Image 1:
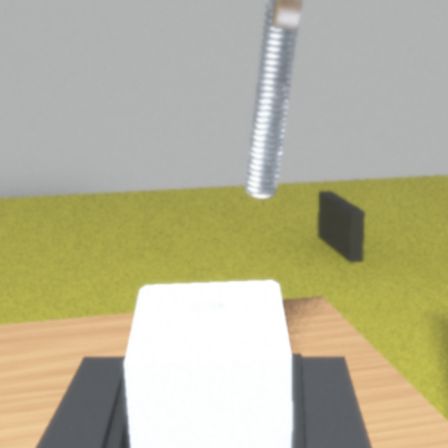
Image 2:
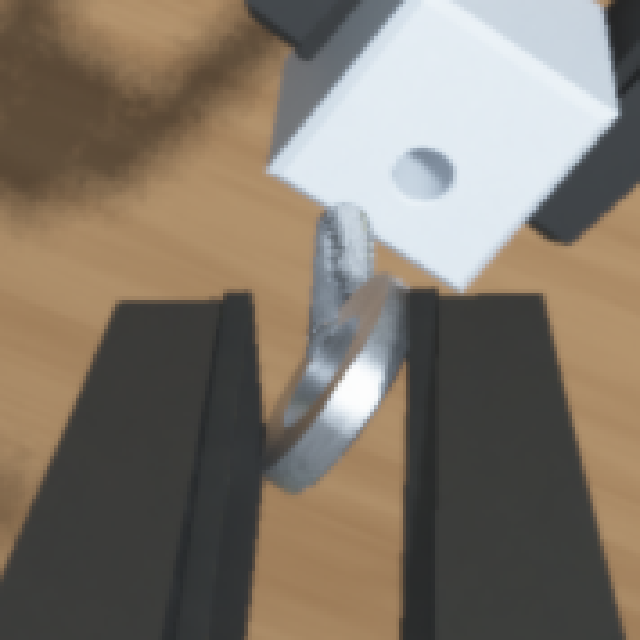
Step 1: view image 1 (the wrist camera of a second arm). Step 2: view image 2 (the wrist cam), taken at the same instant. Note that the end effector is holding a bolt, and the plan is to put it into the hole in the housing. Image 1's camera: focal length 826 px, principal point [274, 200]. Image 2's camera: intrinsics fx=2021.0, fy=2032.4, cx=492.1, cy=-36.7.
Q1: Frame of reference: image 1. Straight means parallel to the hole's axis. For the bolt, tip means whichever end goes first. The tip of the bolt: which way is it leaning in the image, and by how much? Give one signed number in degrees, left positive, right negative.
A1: 7°

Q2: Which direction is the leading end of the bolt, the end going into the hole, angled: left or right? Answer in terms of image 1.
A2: left

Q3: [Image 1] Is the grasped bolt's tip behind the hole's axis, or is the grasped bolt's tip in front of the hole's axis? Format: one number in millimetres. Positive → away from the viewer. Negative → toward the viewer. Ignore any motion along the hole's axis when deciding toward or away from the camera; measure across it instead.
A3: -1

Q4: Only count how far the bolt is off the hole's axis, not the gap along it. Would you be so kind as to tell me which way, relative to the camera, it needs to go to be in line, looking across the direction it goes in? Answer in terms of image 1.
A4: Away from the camera

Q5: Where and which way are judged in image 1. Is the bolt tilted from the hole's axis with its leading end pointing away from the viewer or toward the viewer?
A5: away

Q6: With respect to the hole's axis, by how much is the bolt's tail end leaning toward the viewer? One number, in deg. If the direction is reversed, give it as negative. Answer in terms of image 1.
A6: 13
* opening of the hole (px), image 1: [206, 304]
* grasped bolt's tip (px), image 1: [260, 190]
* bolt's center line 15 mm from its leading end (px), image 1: [271, 100]
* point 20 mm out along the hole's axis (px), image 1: [201, 185]
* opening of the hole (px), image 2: [422, 177]
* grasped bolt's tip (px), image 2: [344, 229]
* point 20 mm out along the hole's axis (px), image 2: [419, 295]
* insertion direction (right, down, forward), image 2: [-0.02, -0.42, 0.91]
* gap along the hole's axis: 19 mm
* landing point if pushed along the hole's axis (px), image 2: [354, 119]
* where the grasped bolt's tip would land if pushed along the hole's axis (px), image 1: [262, 305]
